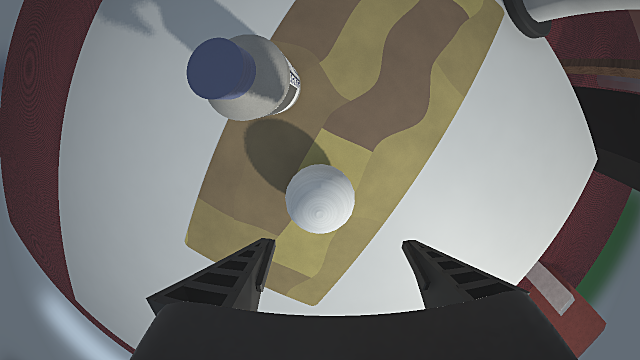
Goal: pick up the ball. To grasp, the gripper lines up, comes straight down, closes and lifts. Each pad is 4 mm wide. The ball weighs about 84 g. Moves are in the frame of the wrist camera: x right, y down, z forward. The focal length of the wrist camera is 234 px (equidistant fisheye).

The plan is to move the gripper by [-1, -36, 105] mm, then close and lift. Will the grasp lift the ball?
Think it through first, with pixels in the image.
Open fingertips: [297, 169] and [360, 171]
Their height above the table: 40 mm
Way in: clear.
The fingers overlap it by 7 mm from their tips.
They only catch its edge, so the first finger pushes it aside.
Answer: No
